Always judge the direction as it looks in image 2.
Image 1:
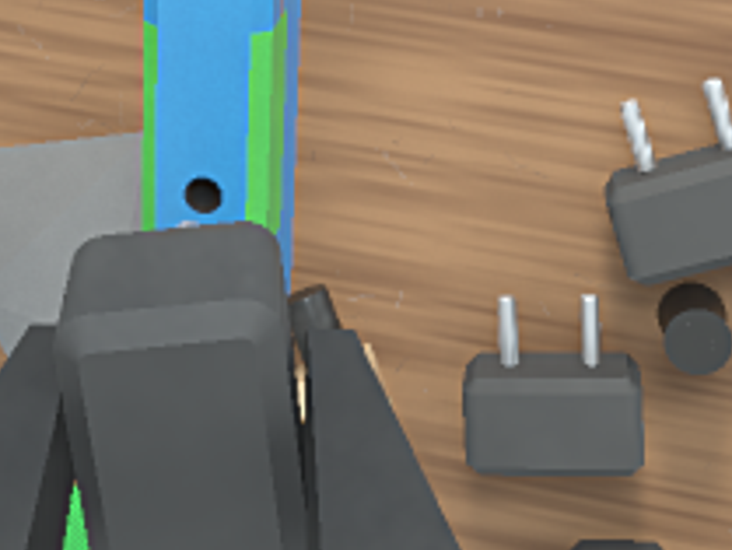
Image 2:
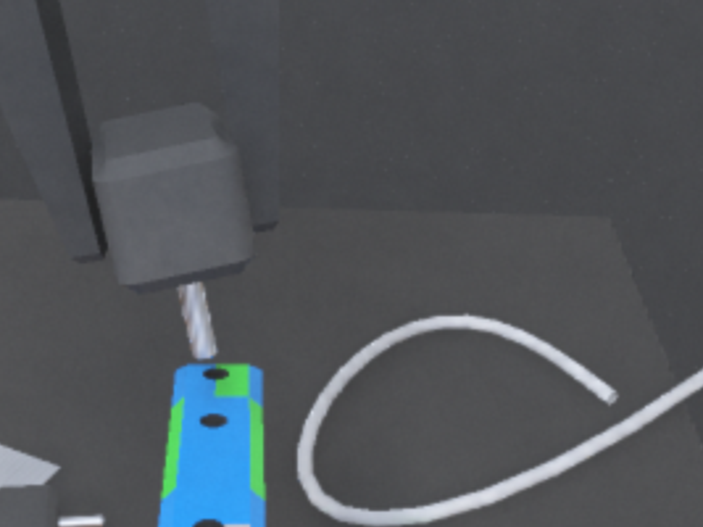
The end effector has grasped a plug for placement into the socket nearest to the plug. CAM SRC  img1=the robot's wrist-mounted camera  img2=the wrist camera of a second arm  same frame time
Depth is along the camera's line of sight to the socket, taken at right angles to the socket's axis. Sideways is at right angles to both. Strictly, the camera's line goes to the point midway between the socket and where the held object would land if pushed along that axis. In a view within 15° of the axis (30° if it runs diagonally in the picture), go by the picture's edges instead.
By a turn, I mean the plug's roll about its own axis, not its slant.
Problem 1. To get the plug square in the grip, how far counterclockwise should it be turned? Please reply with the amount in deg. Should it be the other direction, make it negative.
-8
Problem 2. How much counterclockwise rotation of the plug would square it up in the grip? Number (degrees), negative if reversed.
-8
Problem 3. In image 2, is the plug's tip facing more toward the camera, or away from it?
Away
